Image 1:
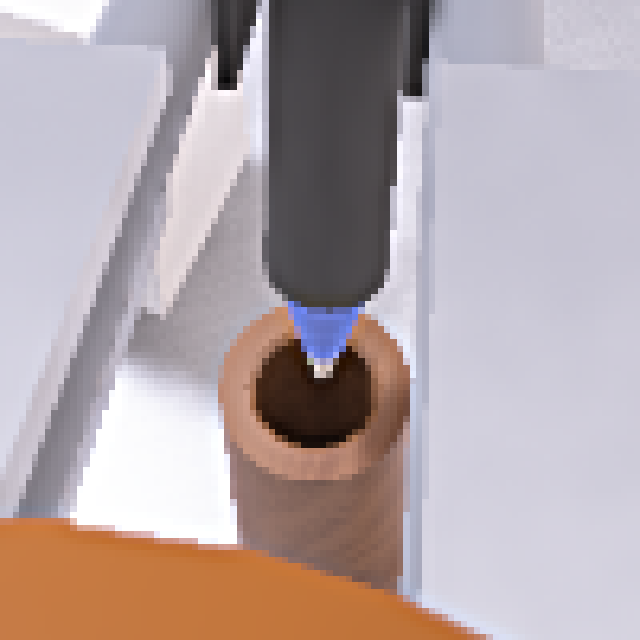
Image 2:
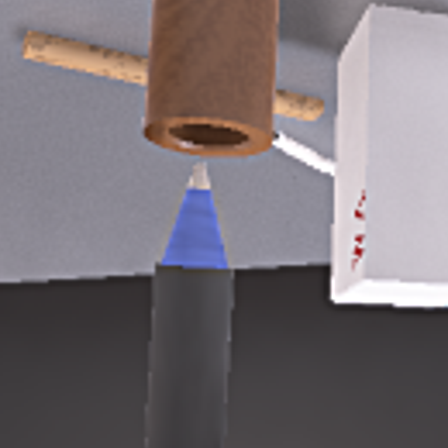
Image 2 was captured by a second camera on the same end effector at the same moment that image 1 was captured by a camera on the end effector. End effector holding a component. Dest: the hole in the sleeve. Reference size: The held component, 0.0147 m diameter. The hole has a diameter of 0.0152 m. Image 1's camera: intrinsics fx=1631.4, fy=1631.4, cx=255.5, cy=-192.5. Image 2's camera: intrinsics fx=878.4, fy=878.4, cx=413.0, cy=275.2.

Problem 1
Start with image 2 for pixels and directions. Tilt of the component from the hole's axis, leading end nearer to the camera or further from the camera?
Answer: Nearer
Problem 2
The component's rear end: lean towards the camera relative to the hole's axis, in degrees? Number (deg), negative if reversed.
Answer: -10
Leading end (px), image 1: (321, 374)
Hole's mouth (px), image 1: (315, 386)
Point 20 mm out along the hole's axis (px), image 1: (310, 299)
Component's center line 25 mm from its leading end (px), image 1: (327, 229)
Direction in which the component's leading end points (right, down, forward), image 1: [-0.01, 0.85, 0.53]
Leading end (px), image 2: (200, 163)
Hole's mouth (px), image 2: (208, 138)
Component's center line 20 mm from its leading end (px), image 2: (194, 268)
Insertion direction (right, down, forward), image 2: [0.02, -0.99, 0.16]
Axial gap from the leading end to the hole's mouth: 5 mm
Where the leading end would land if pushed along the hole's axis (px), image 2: (201, 136)
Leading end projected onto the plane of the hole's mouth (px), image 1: (322, 396)
